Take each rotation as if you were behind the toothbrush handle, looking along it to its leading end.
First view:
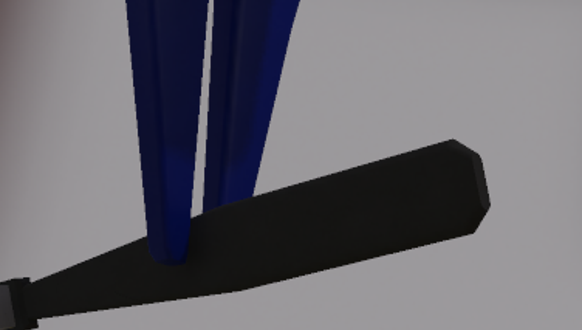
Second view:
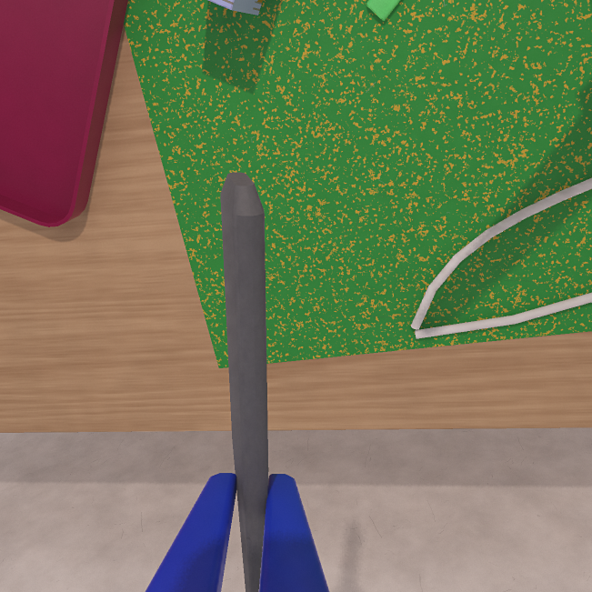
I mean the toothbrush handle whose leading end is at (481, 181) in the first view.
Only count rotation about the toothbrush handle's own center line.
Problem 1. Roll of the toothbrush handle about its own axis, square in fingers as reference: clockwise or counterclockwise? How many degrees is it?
clockwise, 15.8 deg

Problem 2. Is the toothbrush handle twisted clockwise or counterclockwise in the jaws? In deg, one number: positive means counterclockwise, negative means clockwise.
-15.8

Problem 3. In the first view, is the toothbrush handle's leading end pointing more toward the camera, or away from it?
toward
